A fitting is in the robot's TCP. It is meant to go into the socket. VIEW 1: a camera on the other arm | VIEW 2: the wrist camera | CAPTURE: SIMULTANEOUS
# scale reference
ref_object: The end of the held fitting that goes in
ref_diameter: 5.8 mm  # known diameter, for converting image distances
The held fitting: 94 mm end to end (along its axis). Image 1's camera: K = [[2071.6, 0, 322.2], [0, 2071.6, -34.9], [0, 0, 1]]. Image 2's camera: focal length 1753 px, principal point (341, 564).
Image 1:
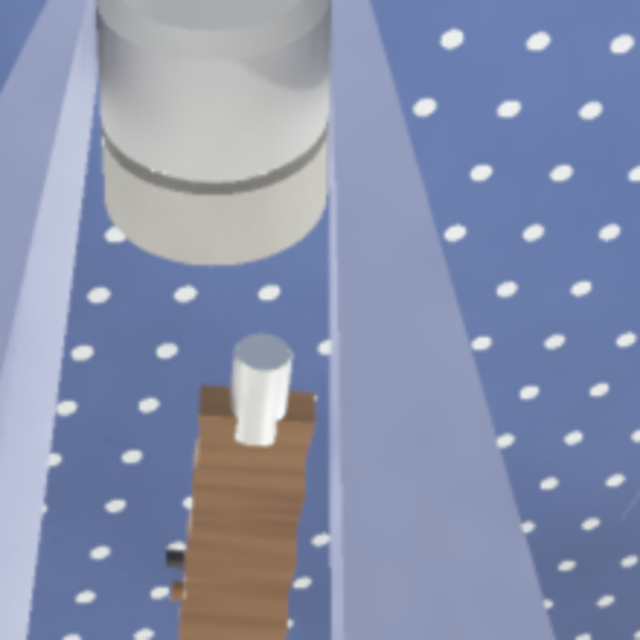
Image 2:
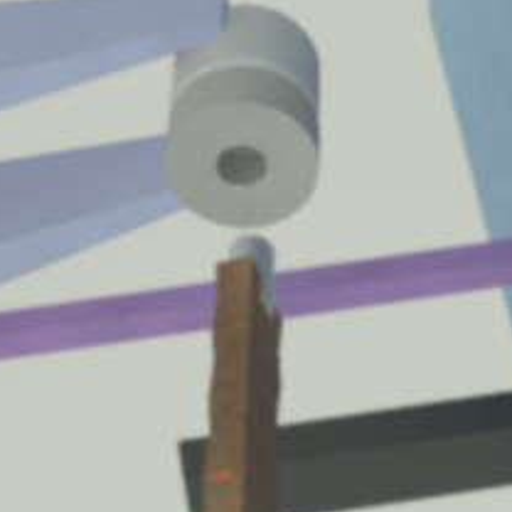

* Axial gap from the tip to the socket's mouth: 23 mm
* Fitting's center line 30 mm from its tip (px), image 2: (244, 443)
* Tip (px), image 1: (263, 352)
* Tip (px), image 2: (251, 251)
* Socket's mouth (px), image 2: (242, 167)
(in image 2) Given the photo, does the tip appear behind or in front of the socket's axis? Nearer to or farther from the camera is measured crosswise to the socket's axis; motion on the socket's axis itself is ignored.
In front
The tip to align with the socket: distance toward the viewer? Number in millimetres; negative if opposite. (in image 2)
-5
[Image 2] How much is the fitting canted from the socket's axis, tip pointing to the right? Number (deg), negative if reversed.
-0.2
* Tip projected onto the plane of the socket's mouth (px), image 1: (263, 169)
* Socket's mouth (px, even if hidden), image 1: (216, 192)
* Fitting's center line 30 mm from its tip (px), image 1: (239, 562)
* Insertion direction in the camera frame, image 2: [-0.01, -0.77, 0.64]
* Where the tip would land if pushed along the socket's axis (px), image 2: (256, 134)
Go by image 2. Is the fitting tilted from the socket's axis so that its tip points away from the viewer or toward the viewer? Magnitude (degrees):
Toward, 5.1 degrees
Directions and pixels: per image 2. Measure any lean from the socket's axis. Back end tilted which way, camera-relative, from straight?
Away from the camera.
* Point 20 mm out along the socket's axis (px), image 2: (237, 266)
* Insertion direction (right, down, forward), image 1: [0.02, -0.84, -0.54]
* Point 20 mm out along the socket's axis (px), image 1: (218, 351)
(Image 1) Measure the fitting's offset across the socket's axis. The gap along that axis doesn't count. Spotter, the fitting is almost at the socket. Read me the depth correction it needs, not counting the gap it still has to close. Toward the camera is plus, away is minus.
+3 mm
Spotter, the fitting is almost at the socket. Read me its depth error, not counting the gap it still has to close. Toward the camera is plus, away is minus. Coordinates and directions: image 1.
-3 mm
